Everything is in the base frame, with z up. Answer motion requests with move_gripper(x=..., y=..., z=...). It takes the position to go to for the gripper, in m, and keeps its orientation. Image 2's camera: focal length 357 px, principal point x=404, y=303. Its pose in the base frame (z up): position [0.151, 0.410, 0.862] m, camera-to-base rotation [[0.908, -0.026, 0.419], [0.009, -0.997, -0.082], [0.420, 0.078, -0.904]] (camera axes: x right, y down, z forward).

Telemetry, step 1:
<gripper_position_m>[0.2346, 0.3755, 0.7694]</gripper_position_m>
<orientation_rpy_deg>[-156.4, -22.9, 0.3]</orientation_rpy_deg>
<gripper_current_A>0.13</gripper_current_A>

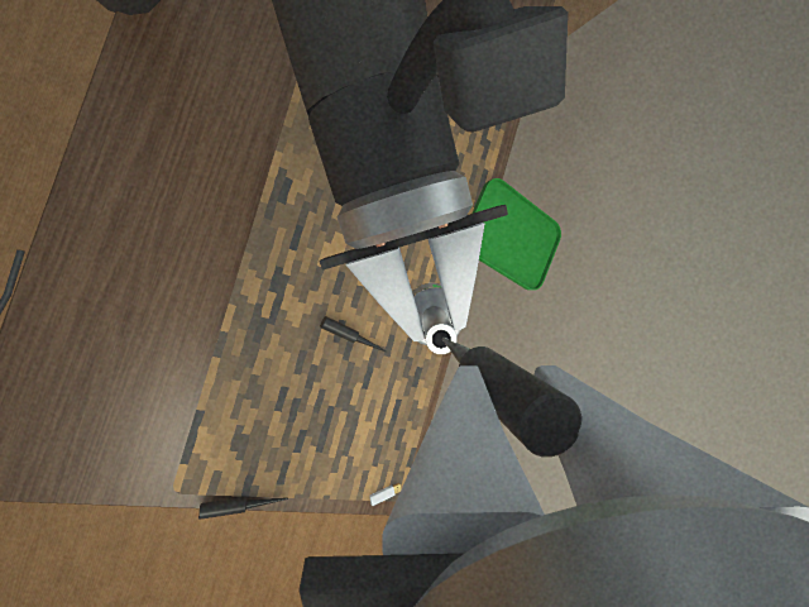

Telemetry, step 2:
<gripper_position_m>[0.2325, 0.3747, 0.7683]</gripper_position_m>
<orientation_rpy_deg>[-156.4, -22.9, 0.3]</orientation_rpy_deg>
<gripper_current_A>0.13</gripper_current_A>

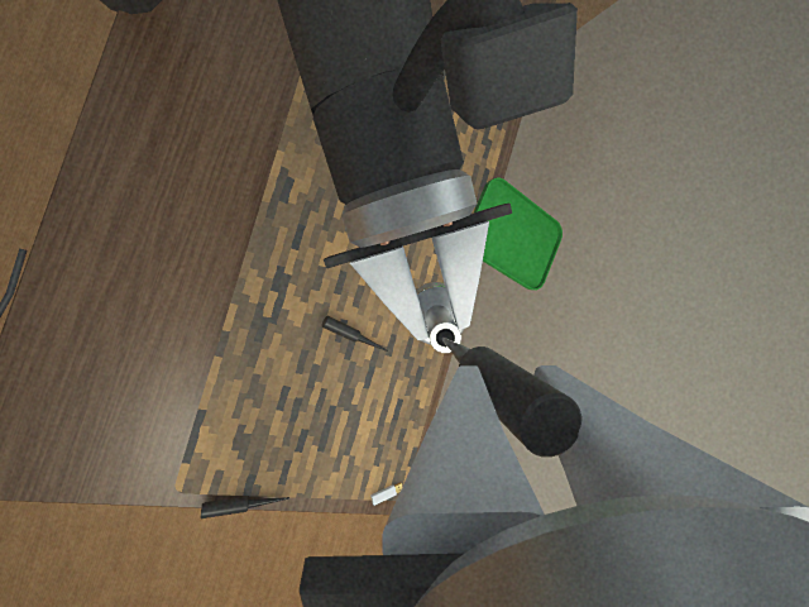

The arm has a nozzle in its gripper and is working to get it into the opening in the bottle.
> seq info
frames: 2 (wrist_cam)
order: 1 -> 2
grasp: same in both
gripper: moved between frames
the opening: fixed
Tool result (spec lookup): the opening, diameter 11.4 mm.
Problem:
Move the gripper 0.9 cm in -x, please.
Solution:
move_gripper(x=0.2235, y=0.3747, z=0.7683)
